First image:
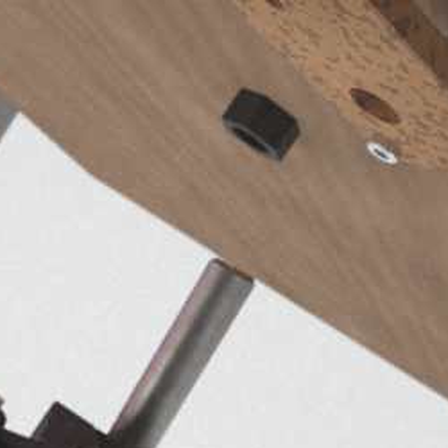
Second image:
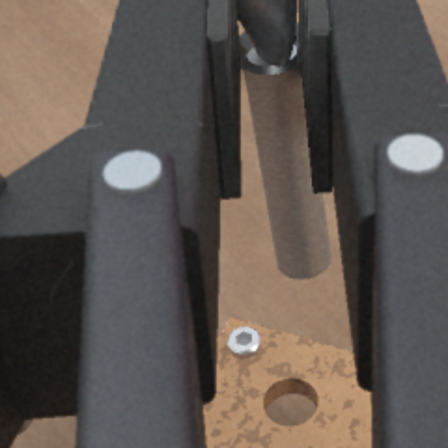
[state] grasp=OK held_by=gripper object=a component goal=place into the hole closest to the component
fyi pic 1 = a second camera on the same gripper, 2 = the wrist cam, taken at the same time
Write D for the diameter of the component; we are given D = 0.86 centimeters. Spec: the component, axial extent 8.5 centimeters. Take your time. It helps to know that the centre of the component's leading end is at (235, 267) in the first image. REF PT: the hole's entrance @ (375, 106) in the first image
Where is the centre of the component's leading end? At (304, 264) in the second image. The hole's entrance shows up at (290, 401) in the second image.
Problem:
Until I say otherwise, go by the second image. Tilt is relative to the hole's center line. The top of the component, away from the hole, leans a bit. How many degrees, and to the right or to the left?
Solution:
5° to the left
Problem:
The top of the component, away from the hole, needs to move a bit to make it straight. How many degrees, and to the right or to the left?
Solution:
5° to the right
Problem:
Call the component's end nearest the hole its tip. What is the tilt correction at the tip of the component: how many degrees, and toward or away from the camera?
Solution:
5° away from the camera
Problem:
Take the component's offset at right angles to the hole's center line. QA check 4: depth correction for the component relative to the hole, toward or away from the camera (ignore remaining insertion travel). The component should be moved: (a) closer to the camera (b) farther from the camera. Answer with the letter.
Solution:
a
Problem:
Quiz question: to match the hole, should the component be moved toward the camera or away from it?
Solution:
Toward it
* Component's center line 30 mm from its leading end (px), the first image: (142, 422)
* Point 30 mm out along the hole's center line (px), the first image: (261, 266)
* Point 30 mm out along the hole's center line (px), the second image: (284, 280)
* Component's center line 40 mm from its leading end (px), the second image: (270, 41)
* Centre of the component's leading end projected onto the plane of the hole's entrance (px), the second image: (309, 396)
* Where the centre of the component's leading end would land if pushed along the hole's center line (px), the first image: (357, 95)
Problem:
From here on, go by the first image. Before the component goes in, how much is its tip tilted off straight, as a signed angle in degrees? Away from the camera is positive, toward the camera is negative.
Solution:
-6°
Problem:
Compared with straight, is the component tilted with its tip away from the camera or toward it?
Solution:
It's tilted with its tip toward the camera.
